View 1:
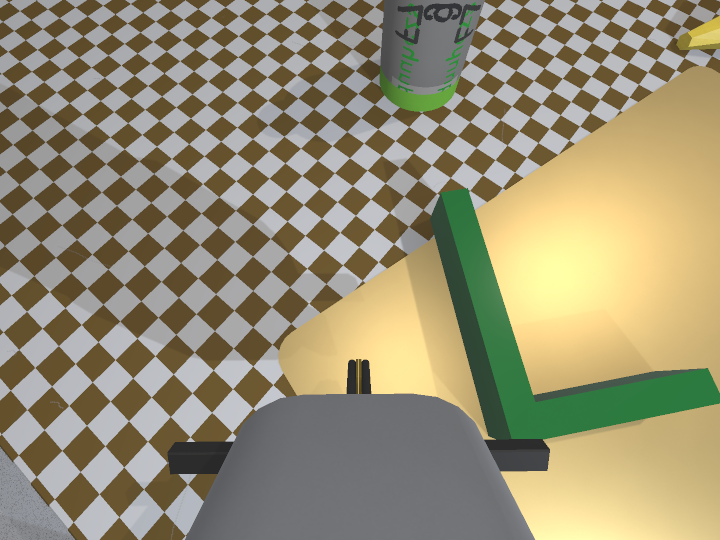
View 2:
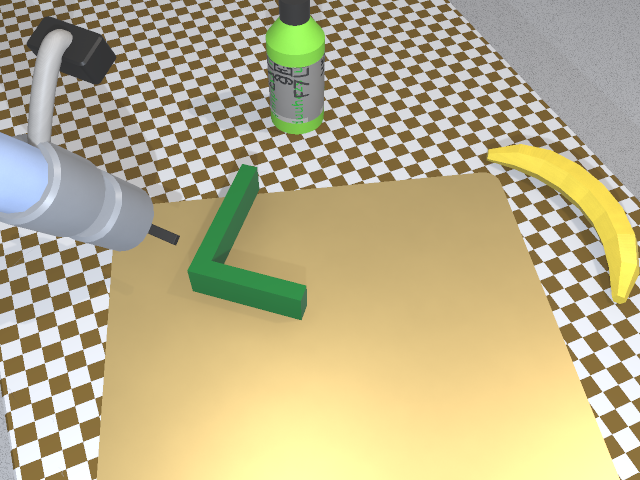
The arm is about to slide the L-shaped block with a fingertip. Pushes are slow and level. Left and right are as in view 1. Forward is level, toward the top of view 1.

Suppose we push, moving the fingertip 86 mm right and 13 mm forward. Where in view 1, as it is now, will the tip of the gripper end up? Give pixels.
(532, 345)

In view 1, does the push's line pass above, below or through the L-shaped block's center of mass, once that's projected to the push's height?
Through it

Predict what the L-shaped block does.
It slides along with almost no turn.
